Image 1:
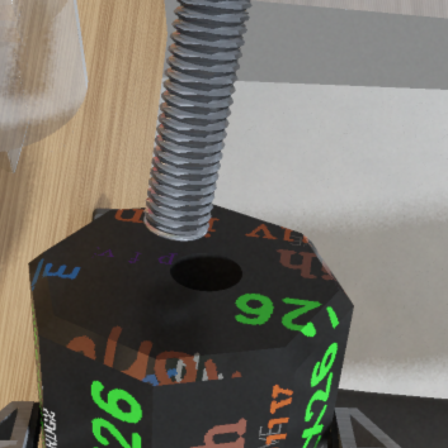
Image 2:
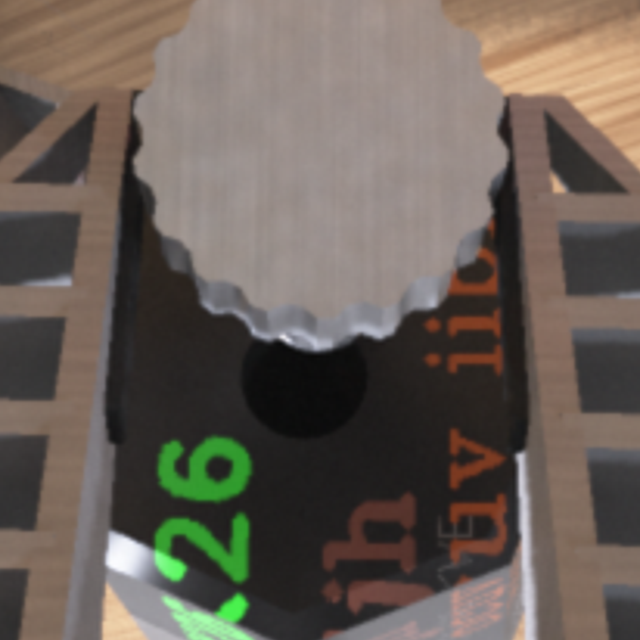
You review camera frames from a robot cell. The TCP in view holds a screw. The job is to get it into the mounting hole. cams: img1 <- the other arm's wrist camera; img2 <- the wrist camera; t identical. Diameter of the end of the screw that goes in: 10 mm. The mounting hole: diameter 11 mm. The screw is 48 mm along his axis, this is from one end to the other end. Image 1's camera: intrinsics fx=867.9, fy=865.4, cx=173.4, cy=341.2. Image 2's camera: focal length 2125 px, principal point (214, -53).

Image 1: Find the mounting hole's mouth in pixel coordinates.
(206, 271)

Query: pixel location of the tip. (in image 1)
(175, 226)

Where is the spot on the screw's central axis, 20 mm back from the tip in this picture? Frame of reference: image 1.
(197, 95)

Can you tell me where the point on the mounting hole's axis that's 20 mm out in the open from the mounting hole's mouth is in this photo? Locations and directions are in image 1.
(214, 147)

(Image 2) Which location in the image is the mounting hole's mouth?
(303, 376)

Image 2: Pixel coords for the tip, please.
(317, 294)

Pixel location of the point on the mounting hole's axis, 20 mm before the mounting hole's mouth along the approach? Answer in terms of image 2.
(287, 302)

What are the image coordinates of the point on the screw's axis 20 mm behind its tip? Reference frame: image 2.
(318, 238)

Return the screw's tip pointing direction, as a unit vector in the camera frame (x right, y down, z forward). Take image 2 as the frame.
[0.04, 0.37, 0.93]

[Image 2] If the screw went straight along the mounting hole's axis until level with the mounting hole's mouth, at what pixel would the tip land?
(321, 317)

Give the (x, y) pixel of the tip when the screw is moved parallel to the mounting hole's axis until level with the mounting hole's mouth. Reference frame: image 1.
(174, 262)

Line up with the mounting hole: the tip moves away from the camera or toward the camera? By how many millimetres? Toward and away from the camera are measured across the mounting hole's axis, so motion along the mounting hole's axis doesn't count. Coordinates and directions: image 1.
2.2 mm toward

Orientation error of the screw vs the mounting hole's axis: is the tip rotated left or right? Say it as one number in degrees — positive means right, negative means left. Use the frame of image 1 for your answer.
-7

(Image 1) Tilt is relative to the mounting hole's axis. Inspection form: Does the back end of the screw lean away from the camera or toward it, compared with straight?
The back end leans 3° away from the camera.

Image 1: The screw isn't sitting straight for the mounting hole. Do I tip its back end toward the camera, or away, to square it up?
Toward

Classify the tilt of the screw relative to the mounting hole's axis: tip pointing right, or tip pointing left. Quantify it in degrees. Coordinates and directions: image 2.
2° left

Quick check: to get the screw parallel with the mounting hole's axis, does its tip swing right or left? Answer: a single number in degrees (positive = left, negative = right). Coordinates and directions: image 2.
-2

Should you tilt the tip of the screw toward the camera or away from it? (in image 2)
toward

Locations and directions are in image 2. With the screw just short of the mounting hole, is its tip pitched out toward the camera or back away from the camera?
Back away from the camera
